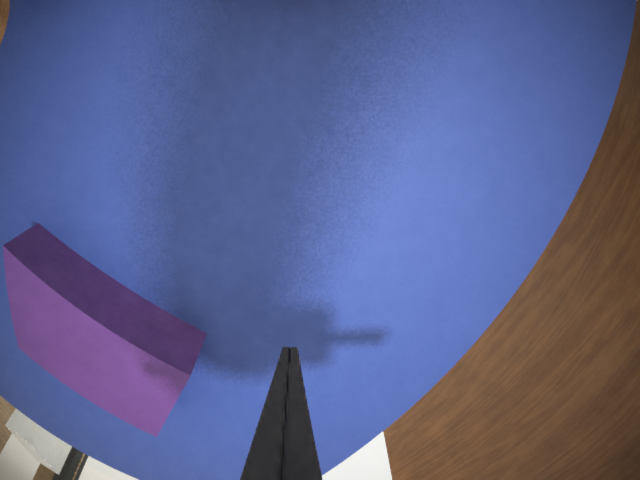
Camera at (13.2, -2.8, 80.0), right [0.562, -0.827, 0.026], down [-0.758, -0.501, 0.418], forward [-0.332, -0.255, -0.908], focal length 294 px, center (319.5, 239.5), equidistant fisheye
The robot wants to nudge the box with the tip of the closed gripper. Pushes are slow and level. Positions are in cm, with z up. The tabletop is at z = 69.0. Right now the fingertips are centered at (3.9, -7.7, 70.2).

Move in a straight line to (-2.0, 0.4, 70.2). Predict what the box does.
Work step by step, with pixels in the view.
The push goes from (290, 354) to (118, 343).
In the view, it goes mostly left.
The center of mass is at (91, 345).
The push's line passes through the center of mass.
Pushing left, through the center of mass, slides it with almost no turn.
Answer: It slides along with almost no turn.
